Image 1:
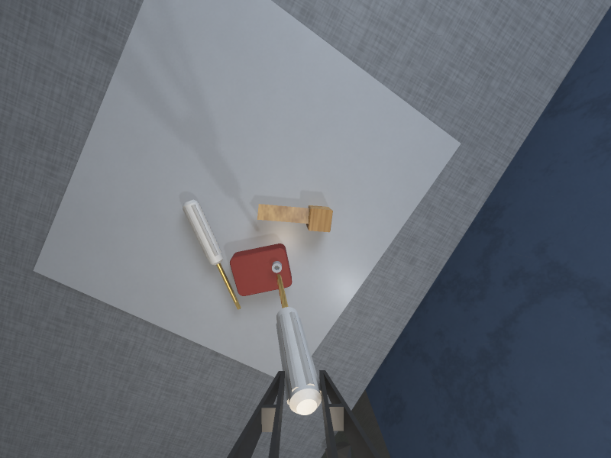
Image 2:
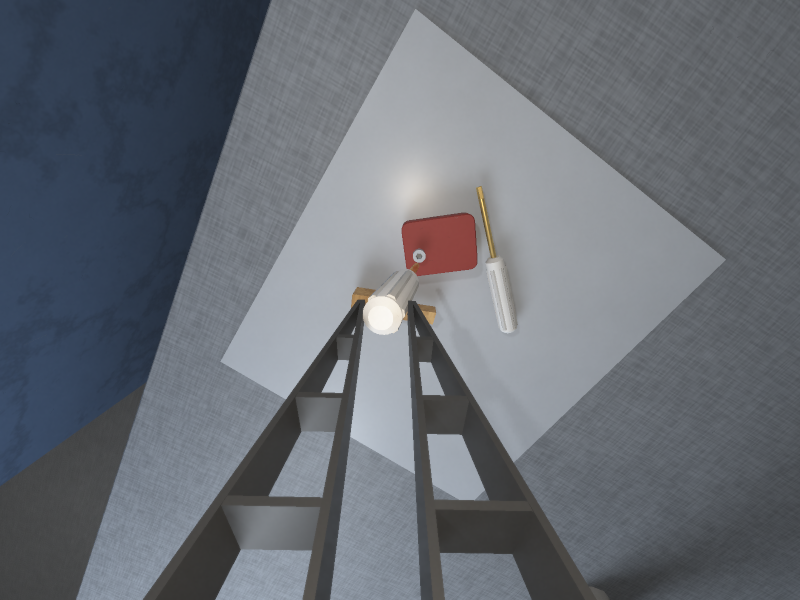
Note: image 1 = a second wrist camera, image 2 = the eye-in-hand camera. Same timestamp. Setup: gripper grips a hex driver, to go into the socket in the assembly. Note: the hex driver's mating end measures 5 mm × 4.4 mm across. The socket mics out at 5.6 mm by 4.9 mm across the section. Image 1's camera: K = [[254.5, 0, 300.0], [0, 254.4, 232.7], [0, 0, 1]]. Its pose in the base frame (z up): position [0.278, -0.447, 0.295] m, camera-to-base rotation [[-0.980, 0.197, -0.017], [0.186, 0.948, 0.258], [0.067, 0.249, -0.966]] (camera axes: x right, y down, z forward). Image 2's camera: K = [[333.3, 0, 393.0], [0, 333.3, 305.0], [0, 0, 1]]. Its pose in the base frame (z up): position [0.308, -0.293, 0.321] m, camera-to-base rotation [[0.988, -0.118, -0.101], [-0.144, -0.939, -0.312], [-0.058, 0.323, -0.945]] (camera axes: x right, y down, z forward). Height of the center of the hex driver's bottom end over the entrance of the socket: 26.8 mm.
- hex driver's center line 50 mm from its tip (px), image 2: [408, 277]
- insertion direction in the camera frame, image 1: [-0.07, -0.25, 0.97]
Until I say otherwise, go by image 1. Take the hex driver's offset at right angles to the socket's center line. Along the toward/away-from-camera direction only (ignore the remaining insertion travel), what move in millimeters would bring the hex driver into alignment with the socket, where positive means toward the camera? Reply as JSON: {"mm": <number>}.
{"mm": -2.7}
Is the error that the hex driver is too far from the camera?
No
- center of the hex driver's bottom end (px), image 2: [416, 265]
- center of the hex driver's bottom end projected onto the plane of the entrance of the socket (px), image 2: [416, 259]
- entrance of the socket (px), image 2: [419, 256]
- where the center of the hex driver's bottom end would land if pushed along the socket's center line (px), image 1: [278, 265]
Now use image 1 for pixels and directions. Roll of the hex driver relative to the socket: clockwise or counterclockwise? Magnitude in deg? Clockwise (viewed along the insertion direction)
Unclear from this view: somewhere between 39° clockwise and 1° counterclockwise. I'd look again from closer, or from another side.
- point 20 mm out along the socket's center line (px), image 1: [276, 275]
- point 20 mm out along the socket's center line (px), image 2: [419, 260]
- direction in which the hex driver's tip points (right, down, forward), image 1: [-0.18, -0.30, 0.94]
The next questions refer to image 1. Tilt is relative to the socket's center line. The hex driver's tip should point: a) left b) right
b
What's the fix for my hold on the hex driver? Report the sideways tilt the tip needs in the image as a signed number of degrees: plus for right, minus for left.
7°
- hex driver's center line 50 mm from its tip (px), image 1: [284, 304]
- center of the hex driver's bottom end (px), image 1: [278, 276]
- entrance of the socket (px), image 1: [276, 268]
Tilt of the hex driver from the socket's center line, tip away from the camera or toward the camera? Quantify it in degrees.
toward, 3°
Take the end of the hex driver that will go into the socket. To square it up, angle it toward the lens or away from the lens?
Away from the lens
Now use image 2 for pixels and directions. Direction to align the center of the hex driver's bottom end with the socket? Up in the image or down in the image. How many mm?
up, 2.5 mm
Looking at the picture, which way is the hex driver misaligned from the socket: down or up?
Down
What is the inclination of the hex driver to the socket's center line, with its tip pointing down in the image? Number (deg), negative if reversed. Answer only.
3
